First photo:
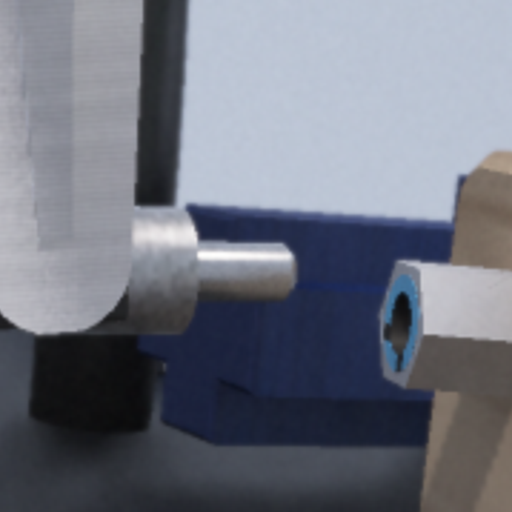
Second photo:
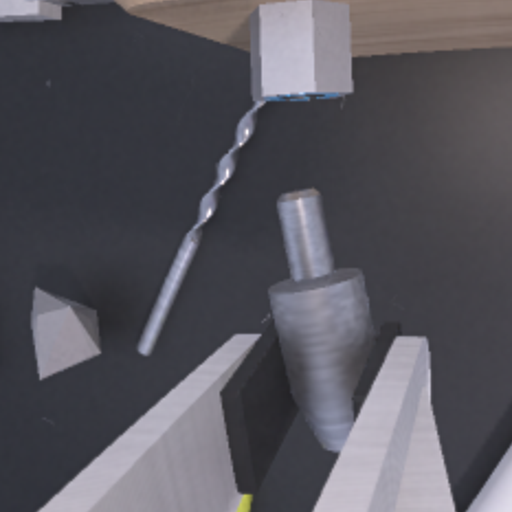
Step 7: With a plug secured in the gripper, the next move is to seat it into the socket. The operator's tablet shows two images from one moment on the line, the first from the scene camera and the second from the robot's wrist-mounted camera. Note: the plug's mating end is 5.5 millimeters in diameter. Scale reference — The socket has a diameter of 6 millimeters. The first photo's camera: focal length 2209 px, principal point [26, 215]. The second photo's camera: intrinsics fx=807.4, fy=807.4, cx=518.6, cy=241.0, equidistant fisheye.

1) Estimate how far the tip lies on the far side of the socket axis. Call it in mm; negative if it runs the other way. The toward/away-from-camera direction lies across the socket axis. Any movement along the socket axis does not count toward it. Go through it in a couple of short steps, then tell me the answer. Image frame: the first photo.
The first photo: tip at [288, 272], socket at [401, 323]
The second photo: tip at [297, 191], socket at [301, 96]
Let g be the gap along the axis, d the offset away from the first photo's camera, and s the offset downward in the first photo
s ≈ -3.8 mm
In the first photo it looks 10.7 mm out along the axis: 0.94 g + 0.33 d = 10.7
In the second photo it looks -1.1 mm across the axis (right is positive): -0.93 d + 0.38 s = -1.1
Solving: g = 11.5 mm, d = -0.4 mm
Answer: -0.4
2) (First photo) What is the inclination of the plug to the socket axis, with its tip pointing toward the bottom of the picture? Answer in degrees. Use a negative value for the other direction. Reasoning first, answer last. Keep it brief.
Tip at [288, 272]
10 mm back along its center line: [187, 271]
If it were straight, that would be at [185, 263]
The difference has a component of 7.4 px toward the bottom of the picture
At about 10.8 px/mm, that's 7.4 / 10.8 = 0.7 mm
Its tail end leans asin(0.7 / 10) = 4° that way, so its tip points toward the top of the picture
Answer: -4
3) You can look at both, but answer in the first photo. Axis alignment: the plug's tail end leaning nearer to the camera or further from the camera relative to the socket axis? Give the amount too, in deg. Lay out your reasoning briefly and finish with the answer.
If it were straight, the plug would be seen about 74° from end-on
It's seen about 68° from end-on
Its tail end leans 74 - 68 = 6° nearer to the camera, so its tip points further from the camera
Answer: Nearer, 6°
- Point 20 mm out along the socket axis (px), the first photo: [195, 305]
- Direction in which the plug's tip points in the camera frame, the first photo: [0.96, 0.02, 0.27]
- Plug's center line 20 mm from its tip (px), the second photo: [330, 350]
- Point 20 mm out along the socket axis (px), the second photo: [311, 257]
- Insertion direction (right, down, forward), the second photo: [-0.05, -0.99, -0.12]
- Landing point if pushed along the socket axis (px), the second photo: [292, 94]
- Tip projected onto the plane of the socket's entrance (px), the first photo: [405, 283]
